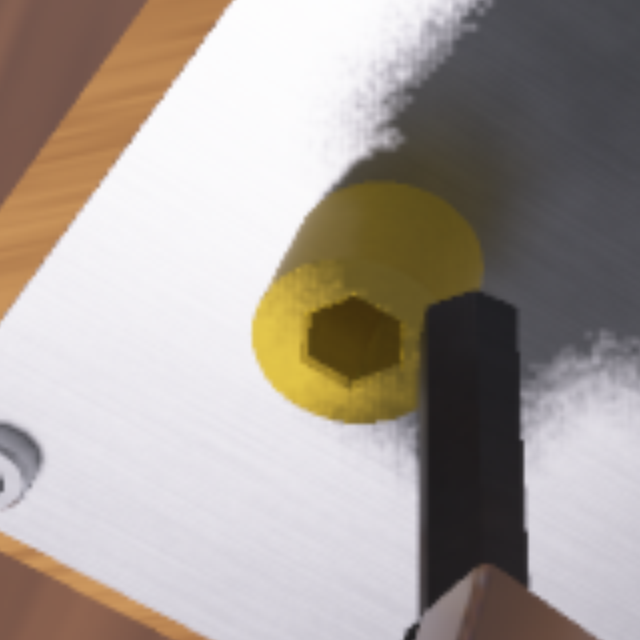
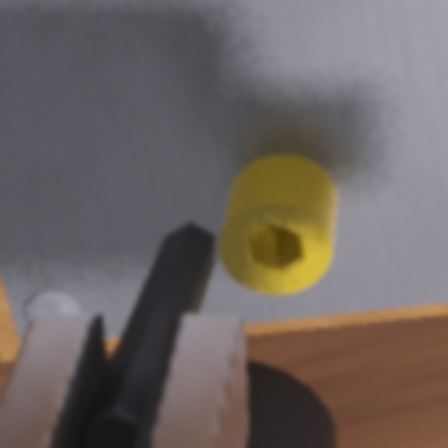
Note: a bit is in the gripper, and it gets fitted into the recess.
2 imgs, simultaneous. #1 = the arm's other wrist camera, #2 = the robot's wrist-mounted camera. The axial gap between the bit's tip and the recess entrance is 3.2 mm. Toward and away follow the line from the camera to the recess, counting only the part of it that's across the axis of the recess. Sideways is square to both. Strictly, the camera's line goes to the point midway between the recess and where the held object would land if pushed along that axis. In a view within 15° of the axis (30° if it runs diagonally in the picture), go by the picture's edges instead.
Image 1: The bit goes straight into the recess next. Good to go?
Not yet. Swing the bit's tail end 17° left and 9° closer to the camera, pivoting on its tip. Twist it 8° counterclockwise, as seen from its tail end. Shift the bit 0.63 cm left and 0.73 cm farther from the camera. Then push it straight in.
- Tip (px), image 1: [467, 318]
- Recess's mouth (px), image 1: [352, 342]
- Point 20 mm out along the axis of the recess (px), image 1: [254, 568]
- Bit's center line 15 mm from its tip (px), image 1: [472, 524]
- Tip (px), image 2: [190, 248]
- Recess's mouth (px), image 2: [275, 250]
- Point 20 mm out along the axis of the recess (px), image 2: [251, 392]
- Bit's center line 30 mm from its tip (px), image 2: [135, 392]
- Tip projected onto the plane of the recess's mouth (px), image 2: [195, 228]
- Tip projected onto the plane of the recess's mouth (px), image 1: [478, 288]
